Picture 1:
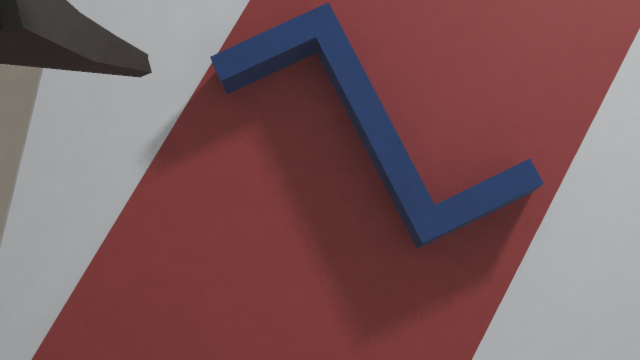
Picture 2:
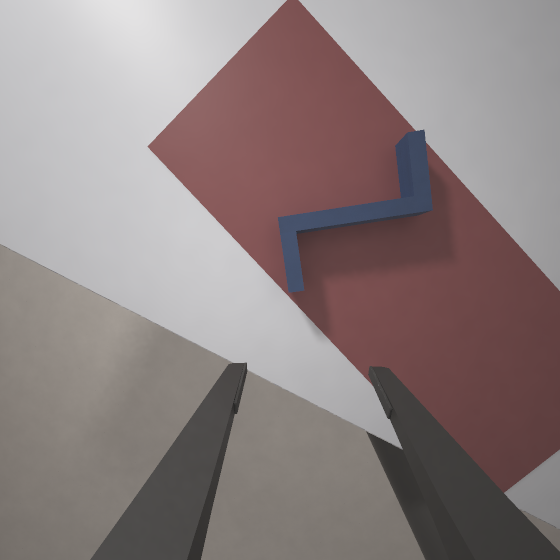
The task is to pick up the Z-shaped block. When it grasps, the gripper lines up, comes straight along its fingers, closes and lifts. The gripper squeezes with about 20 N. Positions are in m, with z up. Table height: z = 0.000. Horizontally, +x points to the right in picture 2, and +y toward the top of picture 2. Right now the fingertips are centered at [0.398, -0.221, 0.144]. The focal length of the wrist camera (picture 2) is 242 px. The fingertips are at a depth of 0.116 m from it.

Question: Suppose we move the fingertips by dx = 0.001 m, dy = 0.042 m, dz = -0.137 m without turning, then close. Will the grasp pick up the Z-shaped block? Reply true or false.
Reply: true

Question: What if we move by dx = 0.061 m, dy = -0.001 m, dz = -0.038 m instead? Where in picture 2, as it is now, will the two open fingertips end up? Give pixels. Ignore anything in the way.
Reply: [353, 343] and [447, 345]

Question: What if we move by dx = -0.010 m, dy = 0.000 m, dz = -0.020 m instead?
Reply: [235, 351] and [338, 354]
